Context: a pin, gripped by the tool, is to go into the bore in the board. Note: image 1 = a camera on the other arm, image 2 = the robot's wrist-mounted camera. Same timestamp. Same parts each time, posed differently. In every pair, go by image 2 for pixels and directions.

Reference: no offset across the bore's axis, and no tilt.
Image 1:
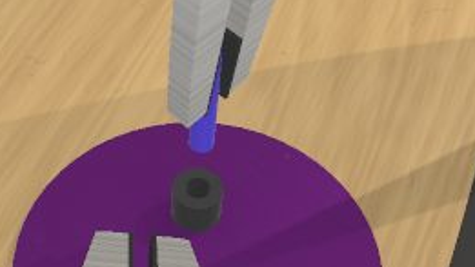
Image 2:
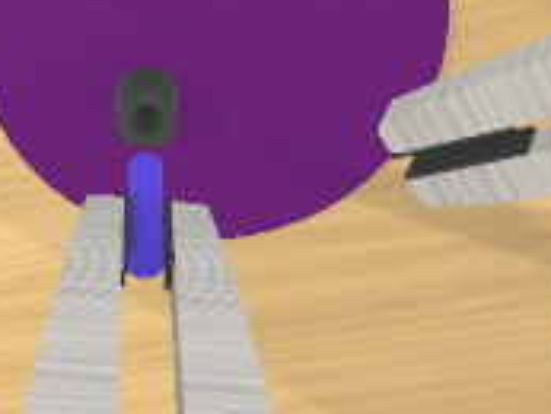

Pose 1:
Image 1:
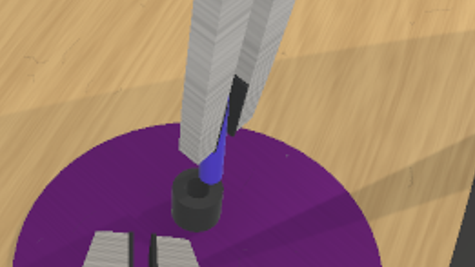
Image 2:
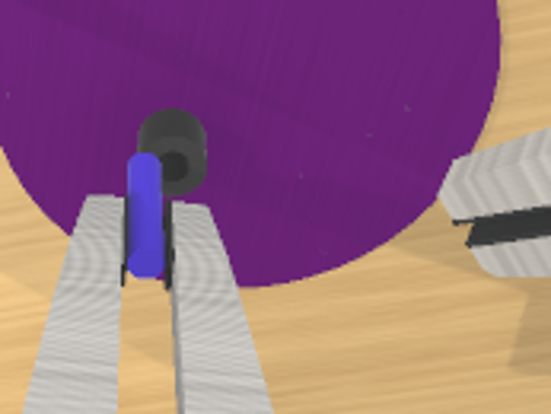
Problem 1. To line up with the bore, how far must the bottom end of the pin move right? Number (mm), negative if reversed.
5.7
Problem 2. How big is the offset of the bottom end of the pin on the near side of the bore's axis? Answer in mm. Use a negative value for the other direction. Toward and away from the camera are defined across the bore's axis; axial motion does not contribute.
0.4
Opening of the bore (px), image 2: (172, 166)
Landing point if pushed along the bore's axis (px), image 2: (144, 165)
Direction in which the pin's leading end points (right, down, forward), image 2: [0.00, -0.57, 0.82]

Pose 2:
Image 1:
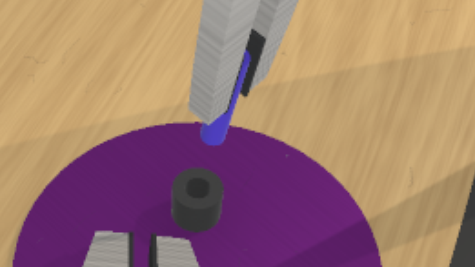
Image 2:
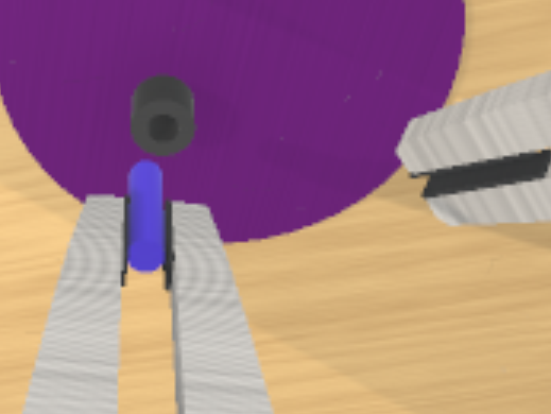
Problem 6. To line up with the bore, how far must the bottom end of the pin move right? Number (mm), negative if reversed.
3.6
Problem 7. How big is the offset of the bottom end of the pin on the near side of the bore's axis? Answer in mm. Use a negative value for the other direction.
1.0
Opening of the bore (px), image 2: (163, 128)
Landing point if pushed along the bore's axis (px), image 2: (146, 124)
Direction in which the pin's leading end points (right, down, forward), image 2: [0.01, -0.47, 0.88]
